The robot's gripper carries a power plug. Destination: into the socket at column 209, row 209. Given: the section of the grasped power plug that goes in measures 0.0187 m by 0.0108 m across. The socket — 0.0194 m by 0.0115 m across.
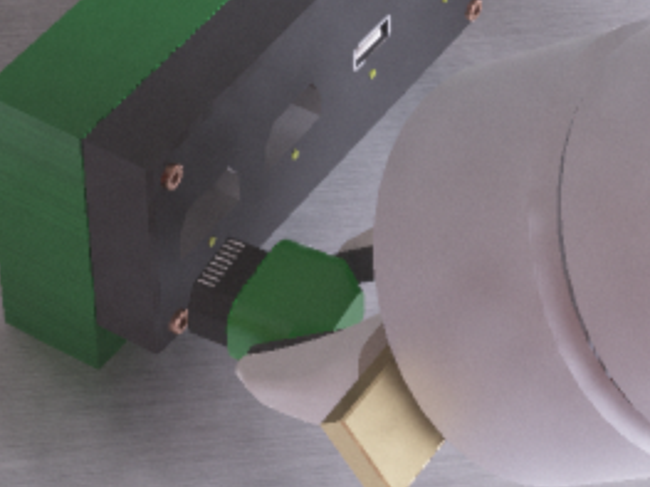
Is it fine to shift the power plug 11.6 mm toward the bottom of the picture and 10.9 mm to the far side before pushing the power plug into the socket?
Not yet. That move goes the wrong way. Tilt the power plug's rear end 4° toward the bottom of the picture and 4° to the near side, pivoting on its tip. Move the power plug 11.6 mm toward the top of the picture and 10.9 mm to the far side. Then push it straight in.
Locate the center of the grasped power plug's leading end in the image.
[211, 278]
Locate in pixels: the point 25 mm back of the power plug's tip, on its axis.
[330, 324]
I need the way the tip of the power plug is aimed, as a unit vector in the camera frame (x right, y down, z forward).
[-0.90, -0.30, 0.31]
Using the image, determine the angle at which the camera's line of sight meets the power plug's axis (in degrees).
69°
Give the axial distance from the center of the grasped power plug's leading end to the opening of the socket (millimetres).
11.7 mm
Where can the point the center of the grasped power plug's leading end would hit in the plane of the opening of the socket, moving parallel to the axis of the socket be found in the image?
[160, 253]
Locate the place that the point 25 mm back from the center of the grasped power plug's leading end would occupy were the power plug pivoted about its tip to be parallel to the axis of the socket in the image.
[323, 332]
